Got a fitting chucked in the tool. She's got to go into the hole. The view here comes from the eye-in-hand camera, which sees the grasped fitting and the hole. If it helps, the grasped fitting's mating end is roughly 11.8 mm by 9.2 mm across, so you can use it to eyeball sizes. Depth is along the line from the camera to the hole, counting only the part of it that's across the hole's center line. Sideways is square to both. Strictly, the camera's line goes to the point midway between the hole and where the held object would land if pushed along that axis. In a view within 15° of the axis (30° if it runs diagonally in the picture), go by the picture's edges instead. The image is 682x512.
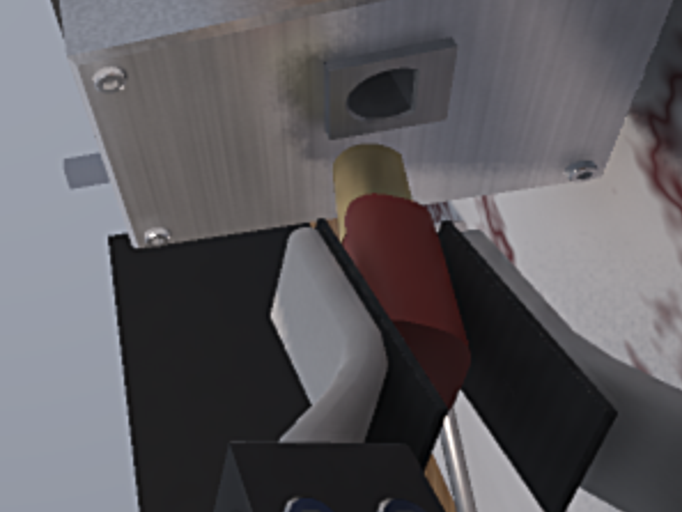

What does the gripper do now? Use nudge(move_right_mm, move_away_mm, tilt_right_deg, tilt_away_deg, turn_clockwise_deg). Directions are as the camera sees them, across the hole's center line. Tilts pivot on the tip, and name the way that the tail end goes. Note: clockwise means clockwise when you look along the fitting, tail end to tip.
nudge(7.7, -11.1, 9, 23, -13)
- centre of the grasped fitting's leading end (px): (371, 171)
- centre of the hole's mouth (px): (389, 96)
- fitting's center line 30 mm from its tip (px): (398, 315)
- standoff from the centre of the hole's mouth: 4.6 mm
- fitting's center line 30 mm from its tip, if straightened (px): (464, 360)
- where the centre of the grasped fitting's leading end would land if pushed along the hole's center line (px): (360, 148)
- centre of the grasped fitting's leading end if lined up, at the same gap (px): (402, 119)
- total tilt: 25°
